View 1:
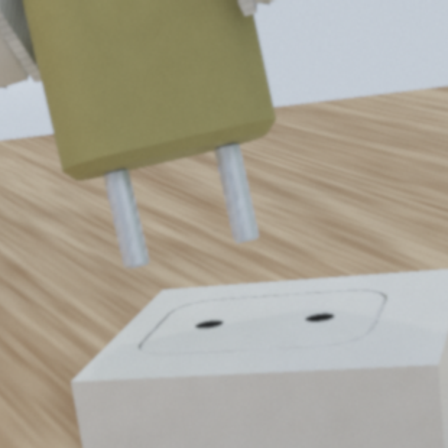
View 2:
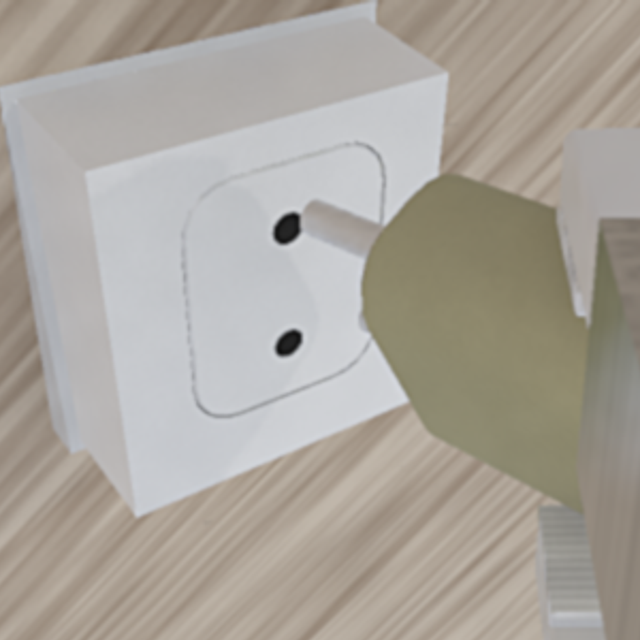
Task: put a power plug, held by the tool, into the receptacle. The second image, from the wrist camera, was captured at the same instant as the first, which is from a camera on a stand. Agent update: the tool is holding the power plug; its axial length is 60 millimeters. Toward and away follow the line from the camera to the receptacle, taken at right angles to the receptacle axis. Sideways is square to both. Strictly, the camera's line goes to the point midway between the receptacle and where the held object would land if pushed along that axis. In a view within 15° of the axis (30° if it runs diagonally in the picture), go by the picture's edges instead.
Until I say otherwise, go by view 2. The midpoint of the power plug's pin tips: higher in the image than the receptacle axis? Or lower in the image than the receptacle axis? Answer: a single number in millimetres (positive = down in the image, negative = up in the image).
-6.6

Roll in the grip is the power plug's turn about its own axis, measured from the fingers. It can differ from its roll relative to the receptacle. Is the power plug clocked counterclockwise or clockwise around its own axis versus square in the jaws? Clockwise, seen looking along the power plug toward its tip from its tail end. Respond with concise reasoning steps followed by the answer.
Across its tip, its midline runs from (330, 280) to (350, 256)
Square in the fingers, that would run from (328, 274) to (352, 262)
So it's rolled about 27° counterclockwise
Answer: counterclockwise

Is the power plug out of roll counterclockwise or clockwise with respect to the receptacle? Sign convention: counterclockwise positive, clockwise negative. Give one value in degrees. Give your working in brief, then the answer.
Across its tip, its midline runs from (330, 280) to (350, 256)
Matched to the receptacle, that would run from (328, 274) to (352, 262)
So it's rolled about 26° counterclockwise
Answer: +26

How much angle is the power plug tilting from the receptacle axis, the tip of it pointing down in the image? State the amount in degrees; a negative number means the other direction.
+14

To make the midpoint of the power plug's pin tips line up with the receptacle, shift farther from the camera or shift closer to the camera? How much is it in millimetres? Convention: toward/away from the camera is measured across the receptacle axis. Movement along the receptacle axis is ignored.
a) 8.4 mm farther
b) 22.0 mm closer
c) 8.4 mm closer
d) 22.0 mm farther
a

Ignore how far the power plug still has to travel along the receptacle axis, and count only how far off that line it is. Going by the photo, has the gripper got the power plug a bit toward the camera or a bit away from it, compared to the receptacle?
A bit toward the camera, 8.4 mm.
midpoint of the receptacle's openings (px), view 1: (263, 321)
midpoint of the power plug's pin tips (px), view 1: (192, 254)
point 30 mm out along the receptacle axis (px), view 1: (241, 142)
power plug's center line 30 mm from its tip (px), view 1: (152, 75)
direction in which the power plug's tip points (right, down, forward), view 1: [0.23, 0.97, 0.11]
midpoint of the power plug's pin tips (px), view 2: (340, 268)
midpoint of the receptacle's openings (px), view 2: (288, 288)
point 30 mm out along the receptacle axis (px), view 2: (417, 412)
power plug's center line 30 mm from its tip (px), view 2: (531, 352)
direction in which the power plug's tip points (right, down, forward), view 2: [-0.72, -0.43, 0.54]
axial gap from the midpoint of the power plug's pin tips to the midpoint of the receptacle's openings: 12.4 mm
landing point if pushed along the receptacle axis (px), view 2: (288, 220)
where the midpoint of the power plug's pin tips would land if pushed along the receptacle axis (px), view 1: (202, 324)
